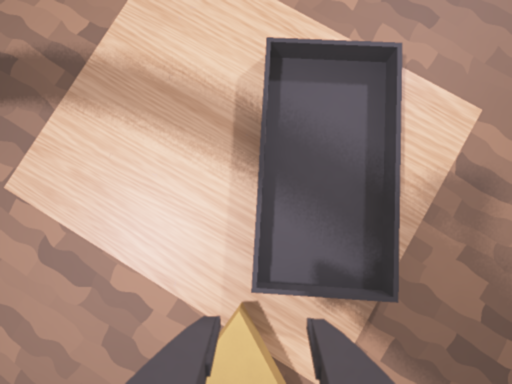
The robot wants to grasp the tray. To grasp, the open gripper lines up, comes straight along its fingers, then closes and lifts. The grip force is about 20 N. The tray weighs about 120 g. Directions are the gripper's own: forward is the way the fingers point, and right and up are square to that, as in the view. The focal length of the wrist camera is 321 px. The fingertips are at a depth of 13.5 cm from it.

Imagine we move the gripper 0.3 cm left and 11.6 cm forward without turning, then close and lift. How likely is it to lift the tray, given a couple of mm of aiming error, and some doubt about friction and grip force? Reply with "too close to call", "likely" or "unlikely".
unlikely

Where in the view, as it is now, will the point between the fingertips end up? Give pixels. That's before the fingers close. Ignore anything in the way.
(260, 226)
